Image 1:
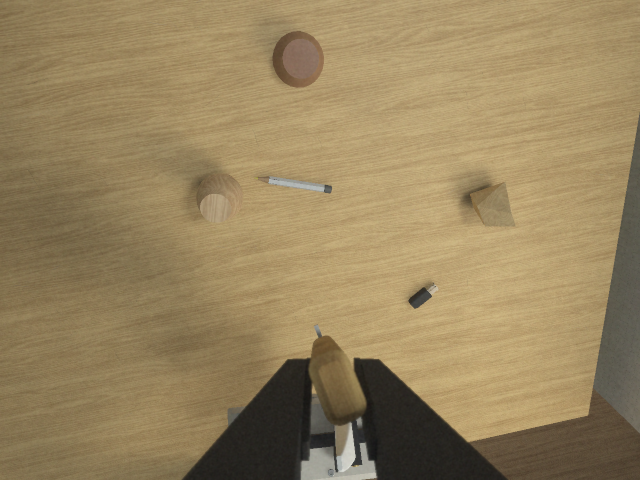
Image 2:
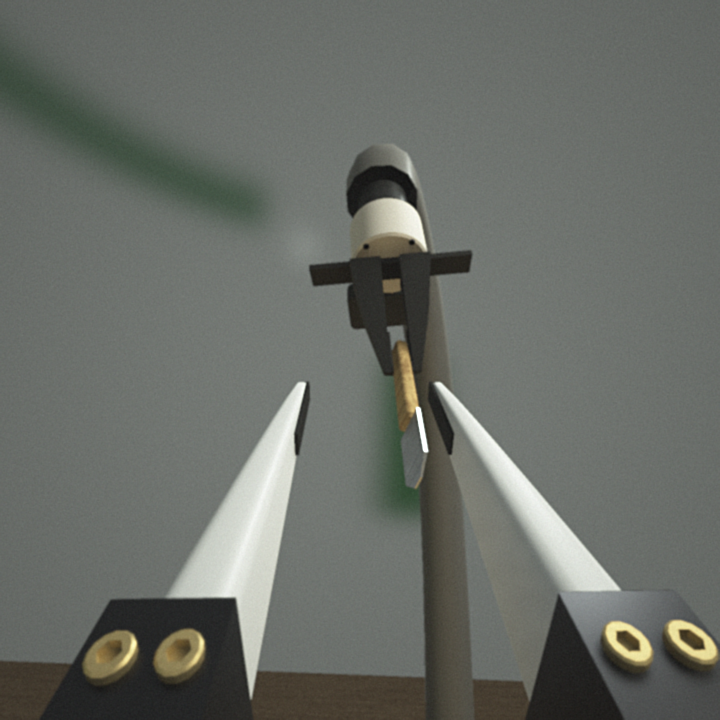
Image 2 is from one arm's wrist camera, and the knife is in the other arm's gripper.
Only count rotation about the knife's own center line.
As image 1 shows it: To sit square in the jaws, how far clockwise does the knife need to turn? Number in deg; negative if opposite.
22
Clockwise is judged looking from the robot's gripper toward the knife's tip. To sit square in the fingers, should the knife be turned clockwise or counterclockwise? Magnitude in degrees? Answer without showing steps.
22 degrees clockwise
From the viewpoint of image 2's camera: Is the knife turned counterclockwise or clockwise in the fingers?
clockwise
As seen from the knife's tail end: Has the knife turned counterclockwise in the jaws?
yes
